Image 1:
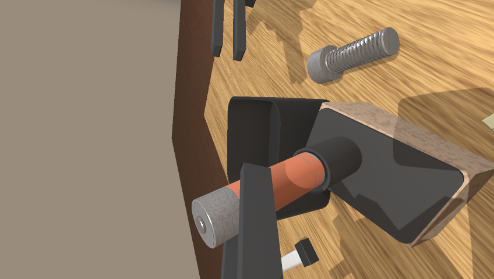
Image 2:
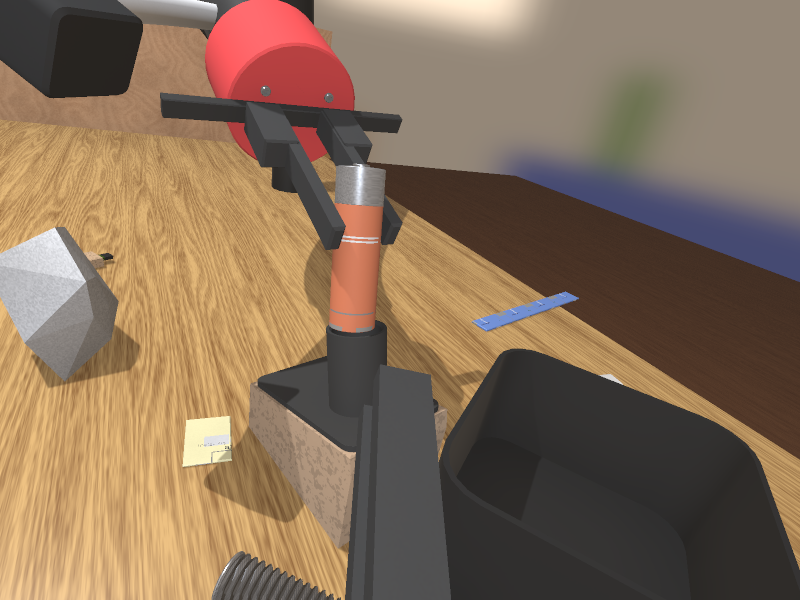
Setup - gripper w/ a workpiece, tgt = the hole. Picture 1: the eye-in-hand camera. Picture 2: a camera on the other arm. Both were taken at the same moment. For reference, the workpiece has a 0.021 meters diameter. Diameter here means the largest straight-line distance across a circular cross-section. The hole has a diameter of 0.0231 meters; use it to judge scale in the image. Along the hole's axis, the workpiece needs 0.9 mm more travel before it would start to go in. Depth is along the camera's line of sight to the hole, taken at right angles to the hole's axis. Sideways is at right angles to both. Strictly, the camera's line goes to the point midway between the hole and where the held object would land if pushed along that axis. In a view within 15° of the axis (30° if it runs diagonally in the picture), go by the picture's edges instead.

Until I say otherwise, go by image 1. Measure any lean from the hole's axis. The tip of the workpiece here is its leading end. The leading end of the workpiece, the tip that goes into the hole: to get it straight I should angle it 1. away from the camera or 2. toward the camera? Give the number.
1
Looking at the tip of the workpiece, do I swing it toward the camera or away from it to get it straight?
Away
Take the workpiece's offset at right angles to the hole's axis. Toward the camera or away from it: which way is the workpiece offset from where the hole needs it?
Toward
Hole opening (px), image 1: (308, 171)
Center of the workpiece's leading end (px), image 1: (309, 169)
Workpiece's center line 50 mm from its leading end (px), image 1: (241, 204)
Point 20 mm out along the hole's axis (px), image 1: (286, 181)
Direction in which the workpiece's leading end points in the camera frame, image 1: [0.79, -0.25, 0.56]
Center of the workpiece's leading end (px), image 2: (351, 326)
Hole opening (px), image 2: (356, 327)
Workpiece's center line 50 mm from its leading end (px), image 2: (358, 215)
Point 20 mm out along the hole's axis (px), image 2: (355, 285)
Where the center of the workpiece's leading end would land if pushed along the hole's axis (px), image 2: (351, 328)
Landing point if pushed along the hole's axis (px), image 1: (310, 168)
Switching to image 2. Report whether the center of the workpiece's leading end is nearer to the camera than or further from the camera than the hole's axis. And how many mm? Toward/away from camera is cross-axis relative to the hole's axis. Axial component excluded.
Nearer, 0.8 mm
